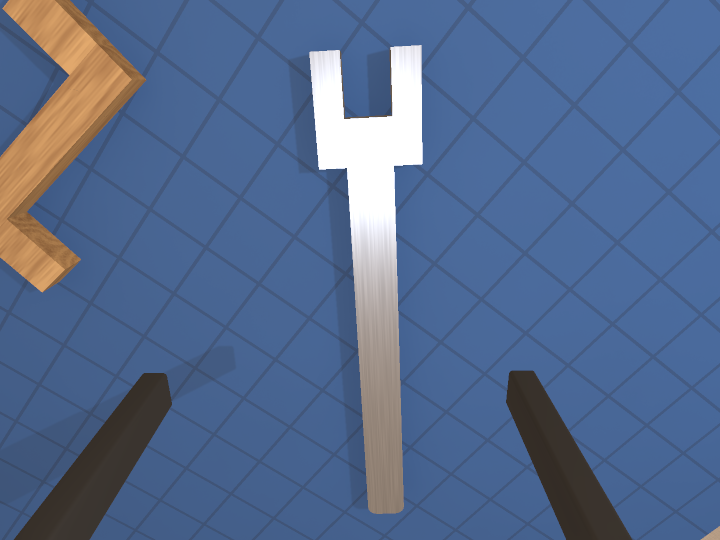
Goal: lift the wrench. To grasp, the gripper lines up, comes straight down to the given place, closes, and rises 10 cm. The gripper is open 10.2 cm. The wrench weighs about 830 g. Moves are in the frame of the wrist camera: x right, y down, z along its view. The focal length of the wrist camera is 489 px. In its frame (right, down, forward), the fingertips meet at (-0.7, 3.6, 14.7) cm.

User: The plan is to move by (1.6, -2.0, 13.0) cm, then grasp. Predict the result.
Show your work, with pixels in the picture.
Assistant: Open fingertips: (286, 298) and (466, 296)
Their height above the table: 0.8 cm
Way in: clear.
The fingers overlap it by 0.6 cm from their tips.
Width at the pads: 2.3 cm
Once gripped, the pads press on it head-on.
Weight: about 830 g
Center of mass: (376, 296), 0.0 cm horizontally from the middle of where it's gripped
The pads can hold that.
Answer: It's held firmly, and lifts cleanly.

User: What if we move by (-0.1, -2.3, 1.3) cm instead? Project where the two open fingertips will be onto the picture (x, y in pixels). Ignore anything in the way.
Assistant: (182, 309) and (493, 306)
